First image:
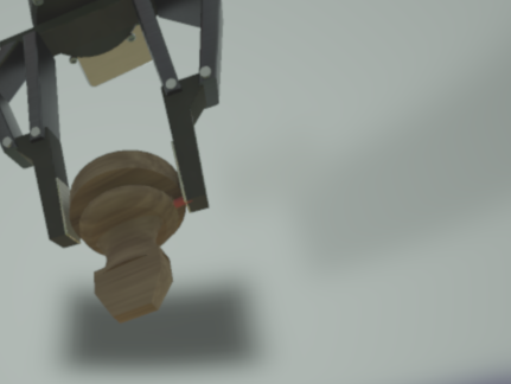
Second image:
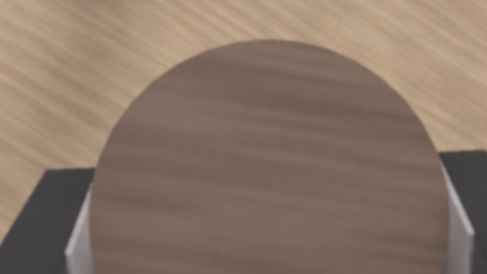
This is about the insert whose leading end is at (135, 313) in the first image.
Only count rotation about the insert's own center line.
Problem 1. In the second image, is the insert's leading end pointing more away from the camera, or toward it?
away

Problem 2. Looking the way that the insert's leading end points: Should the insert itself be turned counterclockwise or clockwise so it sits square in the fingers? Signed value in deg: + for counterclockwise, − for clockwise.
11.2

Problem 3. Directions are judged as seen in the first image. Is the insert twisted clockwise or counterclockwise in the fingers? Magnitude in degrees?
counterclockwise, 11.2°

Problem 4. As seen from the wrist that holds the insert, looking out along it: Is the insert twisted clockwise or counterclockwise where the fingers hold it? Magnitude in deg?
clockwise, 11.2°

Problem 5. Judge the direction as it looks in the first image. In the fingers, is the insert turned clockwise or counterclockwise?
counterclockwise
